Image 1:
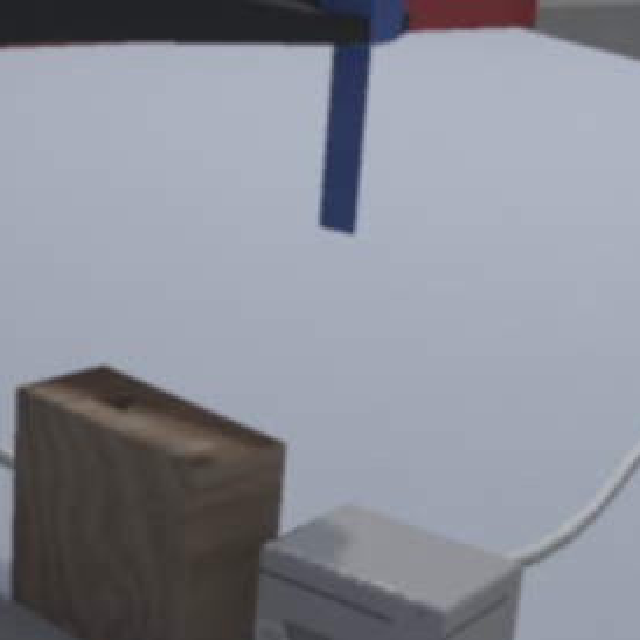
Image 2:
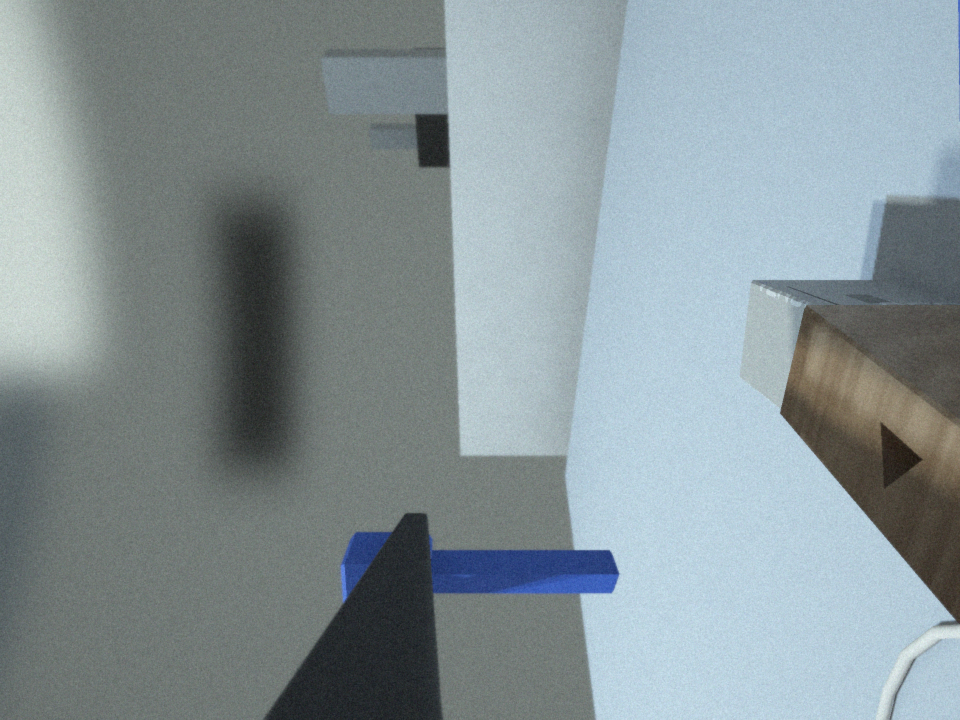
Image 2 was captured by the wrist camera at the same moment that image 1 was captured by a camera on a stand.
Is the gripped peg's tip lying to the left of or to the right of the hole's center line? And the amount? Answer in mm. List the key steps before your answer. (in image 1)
Tip at (342, 230), hole at (118, 402)
Gap along the axis ≈ 33.2 mm
Pushed straight in, it lands at (328, 389)
Its miss has a component of 208.7 px to the right
Scale that way ≈ 5.03 px/mm
Offset = 208.7 / 5.03 = 41.5 mm
Answer: Right, 41.5 mm
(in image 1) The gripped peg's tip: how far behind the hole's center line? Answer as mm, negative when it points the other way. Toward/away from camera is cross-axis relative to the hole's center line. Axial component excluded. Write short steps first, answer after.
Image 1: tip at (342, 230), hole at (118, 402)
Image 2: tip at (615, 572), hole at (894, 456)
Let g be the gap along the axis, d the offset away from image 1's camera, and s the offset to the right in image 1
s ≈ 41.5 mm
In image 1 it looks 35.7 mm out along the axis: 0.94 g + 0.35 d - 0.02 s = 35.7
In image 2 it looks 22.9 mm across the axis (down is positive): 0.98 d + 0.18 s = 22.9
Solving: g = 33.0 mm, d = 15.7 mm
Answer: +15.7
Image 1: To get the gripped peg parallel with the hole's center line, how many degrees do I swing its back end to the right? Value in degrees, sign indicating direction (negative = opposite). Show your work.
Tip at (342, 230)
30 mm back along its center line: (356, 76)
If it were straight, that would be at (356, 77)
The difference has a component of 0.8 px to the left
At about 5.28 px/mm, that's 0.8 / 5.28 = 0.2 mm
Its back end leans asin(0.2 / 30) = 0° that way
Answer: 0
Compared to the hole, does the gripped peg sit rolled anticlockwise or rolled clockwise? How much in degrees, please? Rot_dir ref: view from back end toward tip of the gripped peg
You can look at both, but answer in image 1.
Anticlockwise, 10°
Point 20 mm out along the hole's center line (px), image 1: (123, 304)
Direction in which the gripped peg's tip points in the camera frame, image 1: [-0.04, 0.94, 0.35]
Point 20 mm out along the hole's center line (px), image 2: (756, 456)
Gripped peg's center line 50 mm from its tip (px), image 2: (364, 572)
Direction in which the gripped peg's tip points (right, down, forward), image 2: [1.00, 0.00, 0.00]
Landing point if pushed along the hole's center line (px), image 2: (782, 572)
